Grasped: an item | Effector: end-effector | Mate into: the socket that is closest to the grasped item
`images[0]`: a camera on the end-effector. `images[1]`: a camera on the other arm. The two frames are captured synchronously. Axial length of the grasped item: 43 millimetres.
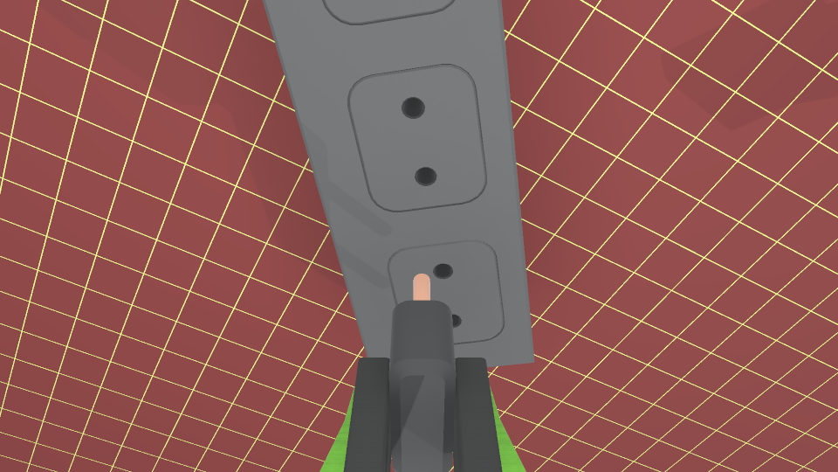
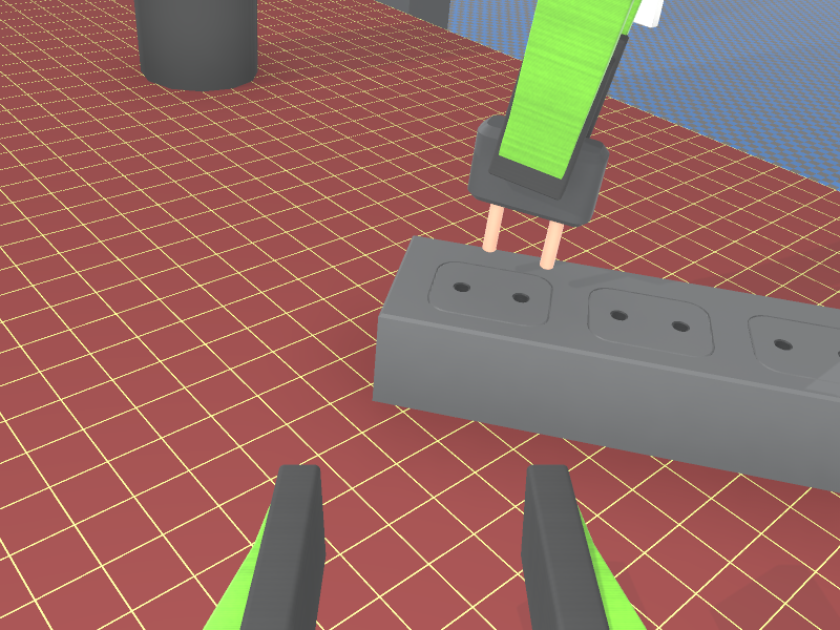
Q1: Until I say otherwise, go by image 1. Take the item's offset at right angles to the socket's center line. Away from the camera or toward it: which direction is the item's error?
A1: Toward the camera.
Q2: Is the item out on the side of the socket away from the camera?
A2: No
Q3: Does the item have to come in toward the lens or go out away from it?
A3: out
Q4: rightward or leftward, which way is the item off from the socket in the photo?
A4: leftward
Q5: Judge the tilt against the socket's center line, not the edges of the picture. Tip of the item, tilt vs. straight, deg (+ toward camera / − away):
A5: -2.3°
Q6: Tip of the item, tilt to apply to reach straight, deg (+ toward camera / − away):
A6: 2.3°
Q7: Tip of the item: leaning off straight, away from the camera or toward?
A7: Away
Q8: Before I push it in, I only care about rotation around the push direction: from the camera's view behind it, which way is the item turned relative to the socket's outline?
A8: Clockwise
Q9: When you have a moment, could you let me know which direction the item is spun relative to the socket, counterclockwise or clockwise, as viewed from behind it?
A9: Clockwise
